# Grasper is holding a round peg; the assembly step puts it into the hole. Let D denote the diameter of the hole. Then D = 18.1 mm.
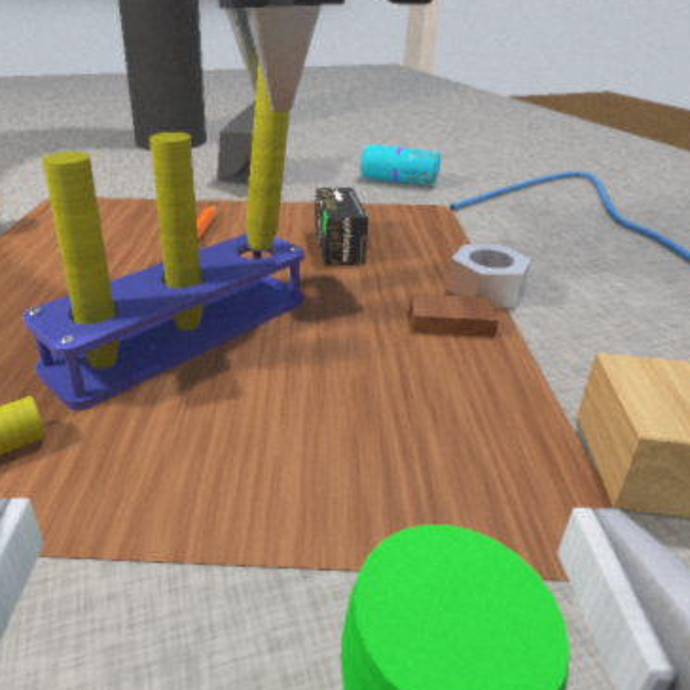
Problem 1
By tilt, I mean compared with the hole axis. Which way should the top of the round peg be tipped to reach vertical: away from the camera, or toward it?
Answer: toward
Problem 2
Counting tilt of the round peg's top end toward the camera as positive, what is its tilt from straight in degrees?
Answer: -9°
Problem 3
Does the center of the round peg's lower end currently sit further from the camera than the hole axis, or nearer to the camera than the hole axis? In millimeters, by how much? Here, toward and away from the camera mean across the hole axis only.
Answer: Hard to tell from this view: probably between 8.0 mm nearer and 3.0 mm further. I'd look again from closer, or from another side.
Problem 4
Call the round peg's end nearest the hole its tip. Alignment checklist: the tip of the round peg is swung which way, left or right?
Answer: left
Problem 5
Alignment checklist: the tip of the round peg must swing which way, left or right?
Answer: right
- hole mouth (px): (256, 250)
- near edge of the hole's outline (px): (256, 257)
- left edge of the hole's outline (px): (239, 250)
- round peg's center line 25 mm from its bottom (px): (264, 200)
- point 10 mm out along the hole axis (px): (255, 232)
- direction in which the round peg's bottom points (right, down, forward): [-0.11, 0.94, 0.32]
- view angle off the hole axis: 66 degrees
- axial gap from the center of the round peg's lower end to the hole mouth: 1.2 mm
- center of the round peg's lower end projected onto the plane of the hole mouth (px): (260, 249)
